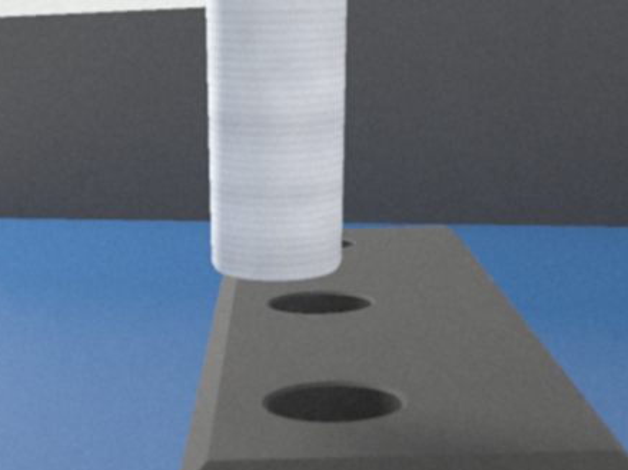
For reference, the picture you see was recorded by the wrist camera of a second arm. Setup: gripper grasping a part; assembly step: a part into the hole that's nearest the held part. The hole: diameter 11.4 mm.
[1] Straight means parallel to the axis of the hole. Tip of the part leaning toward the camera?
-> No
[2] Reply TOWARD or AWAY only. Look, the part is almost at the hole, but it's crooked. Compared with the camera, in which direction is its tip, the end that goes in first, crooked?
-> AWAY
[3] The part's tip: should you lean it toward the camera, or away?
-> toward
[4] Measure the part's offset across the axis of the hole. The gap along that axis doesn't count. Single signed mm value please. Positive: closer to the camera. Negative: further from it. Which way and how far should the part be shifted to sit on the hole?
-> -3.0
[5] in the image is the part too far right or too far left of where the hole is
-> too far left
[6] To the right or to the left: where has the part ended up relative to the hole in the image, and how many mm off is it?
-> To the left, 4.4 mm
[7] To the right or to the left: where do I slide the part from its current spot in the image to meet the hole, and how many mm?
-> To the right, 4.4 mm
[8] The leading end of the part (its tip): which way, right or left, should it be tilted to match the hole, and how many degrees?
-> Right, 2°
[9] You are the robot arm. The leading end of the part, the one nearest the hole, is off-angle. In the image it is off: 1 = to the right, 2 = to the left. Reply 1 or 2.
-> 2
